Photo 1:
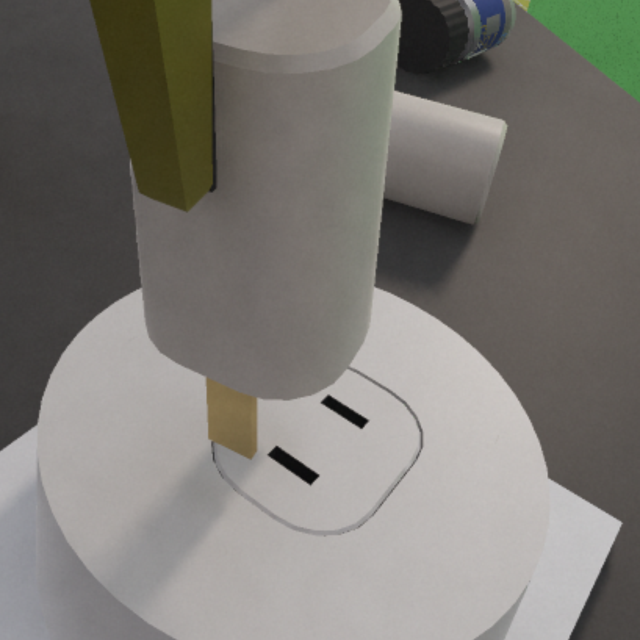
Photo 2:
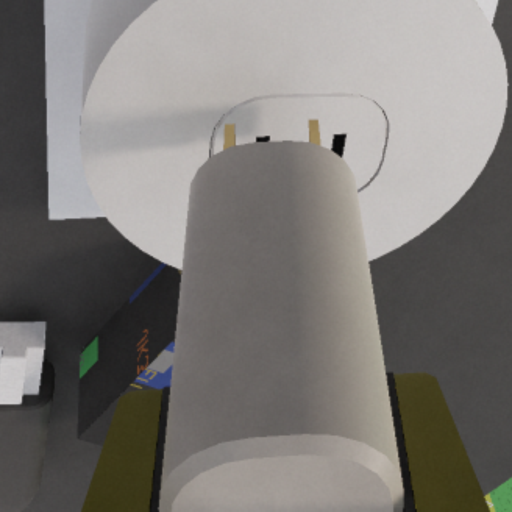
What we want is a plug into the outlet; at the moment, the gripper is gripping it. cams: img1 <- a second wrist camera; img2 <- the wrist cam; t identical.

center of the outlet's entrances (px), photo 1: (319, 437)
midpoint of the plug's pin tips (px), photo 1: (257, 411)
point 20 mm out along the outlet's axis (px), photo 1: (345, 324)
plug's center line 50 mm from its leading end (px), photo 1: (258, 86)
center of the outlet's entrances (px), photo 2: (299, 151)
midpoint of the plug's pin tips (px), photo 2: (272, 136)
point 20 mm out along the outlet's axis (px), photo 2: (324, 246)
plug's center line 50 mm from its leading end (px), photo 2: (280, 439)
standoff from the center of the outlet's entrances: 4.2 mm
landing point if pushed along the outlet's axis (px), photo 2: (268, 119)
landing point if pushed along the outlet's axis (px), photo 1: (253, 433)
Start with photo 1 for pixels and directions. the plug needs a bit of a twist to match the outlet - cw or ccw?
cw
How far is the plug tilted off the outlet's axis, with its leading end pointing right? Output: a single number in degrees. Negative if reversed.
6
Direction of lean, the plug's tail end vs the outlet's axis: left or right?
left
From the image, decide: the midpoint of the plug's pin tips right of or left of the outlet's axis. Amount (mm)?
left, 8.9 mm
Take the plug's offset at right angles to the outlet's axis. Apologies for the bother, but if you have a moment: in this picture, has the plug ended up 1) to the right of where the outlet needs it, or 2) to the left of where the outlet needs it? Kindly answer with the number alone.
2
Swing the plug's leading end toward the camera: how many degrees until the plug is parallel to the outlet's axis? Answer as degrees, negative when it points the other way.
6
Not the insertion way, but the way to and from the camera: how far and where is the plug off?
2.2 mm too close to the camera
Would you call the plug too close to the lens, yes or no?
Yes
